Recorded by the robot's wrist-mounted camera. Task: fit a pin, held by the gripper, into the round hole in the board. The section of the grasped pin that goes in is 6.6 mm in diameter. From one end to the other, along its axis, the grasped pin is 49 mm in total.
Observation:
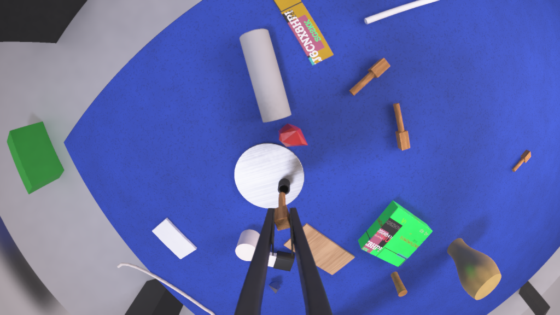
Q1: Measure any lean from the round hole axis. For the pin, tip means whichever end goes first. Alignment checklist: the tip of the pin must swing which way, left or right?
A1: right
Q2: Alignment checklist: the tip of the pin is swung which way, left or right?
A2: left
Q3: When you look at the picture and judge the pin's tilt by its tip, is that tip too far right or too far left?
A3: The tip is too far left.
